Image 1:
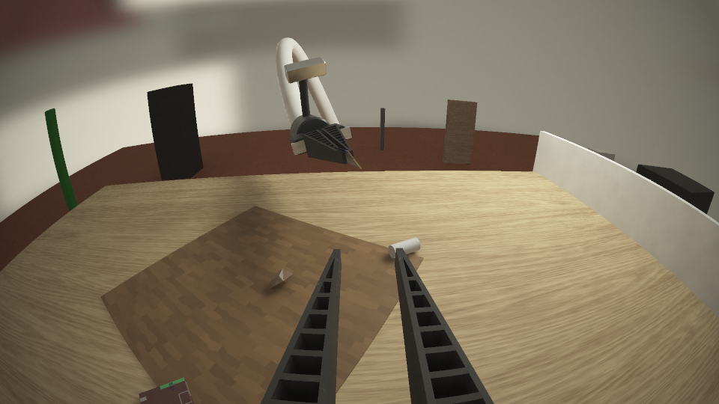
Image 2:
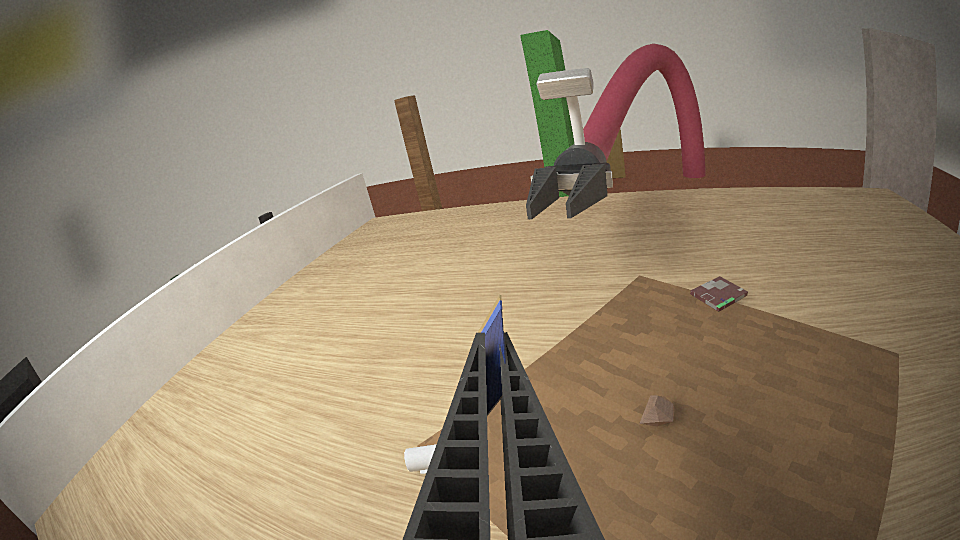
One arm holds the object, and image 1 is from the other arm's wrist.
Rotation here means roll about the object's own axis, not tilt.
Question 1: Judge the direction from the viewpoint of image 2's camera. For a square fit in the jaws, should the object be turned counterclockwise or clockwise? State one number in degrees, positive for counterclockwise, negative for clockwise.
+24
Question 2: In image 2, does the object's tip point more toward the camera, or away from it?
away
